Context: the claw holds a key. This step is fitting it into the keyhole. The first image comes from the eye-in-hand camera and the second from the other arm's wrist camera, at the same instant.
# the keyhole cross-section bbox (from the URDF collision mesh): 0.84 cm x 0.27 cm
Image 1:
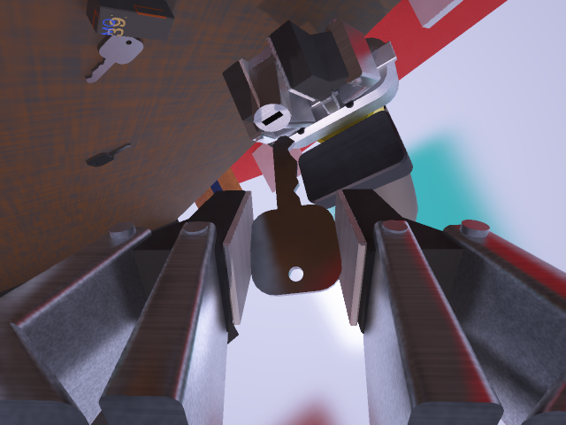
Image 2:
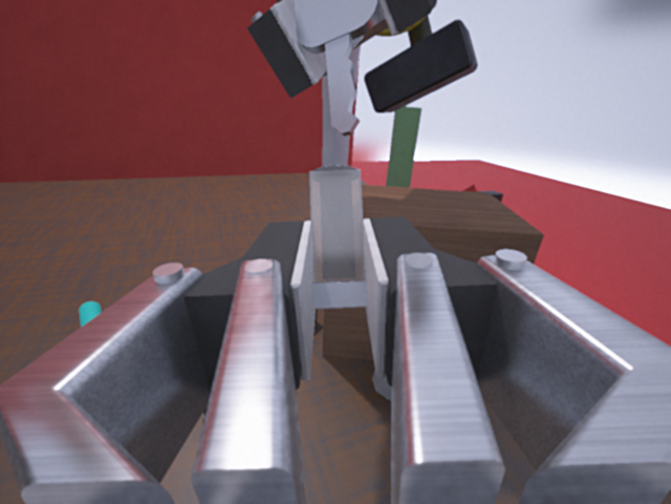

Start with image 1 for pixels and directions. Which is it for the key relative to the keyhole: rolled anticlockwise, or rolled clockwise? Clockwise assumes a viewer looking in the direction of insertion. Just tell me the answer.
clockwise
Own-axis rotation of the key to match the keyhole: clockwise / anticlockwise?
anticlockwise
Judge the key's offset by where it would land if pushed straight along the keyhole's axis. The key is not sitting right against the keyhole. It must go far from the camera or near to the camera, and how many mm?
Far from the camera, by 2 mm.
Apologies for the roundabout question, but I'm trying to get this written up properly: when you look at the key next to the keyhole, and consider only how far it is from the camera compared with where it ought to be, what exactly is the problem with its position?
It's too close to the camera
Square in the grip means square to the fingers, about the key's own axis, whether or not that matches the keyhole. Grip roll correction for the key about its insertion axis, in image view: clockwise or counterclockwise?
clockwise
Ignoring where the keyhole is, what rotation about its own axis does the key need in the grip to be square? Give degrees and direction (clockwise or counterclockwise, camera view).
8.0° clockwise
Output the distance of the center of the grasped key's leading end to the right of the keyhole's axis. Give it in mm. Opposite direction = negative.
+3
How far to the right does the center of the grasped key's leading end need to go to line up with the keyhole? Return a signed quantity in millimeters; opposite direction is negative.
-3
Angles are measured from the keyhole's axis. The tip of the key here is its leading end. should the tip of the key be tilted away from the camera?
yes
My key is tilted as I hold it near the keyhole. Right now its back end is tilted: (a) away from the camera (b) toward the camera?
a
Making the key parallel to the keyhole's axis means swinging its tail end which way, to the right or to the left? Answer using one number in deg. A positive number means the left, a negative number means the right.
-1.5
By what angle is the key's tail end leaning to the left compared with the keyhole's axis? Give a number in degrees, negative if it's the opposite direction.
+1.5
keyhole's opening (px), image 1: (272, 118)
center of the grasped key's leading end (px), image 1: (283, 138)
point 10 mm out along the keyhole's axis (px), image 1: (274, 139)
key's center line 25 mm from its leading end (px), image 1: (289, 202)
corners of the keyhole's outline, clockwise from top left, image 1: (261, 121), (279, 110), (283, 115), (265, 125)
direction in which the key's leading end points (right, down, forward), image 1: [-0.08, -0.91, 0.41]
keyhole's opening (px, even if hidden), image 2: (335, 175)
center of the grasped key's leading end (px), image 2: (346, 133)
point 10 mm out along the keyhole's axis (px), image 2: (333, 140)
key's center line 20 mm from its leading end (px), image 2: (341, 65)
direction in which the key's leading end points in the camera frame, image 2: [0.08, 0.99, -0.11]
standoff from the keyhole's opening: 12 mm
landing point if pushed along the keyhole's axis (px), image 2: (348, 174)
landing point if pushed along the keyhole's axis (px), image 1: (280, 113)
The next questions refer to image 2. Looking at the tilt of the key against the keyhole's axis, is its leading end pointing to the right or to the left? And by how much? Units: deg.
2.2° right
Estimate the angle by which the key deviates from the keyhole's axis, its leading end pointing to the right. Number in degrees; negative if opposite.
+2.2
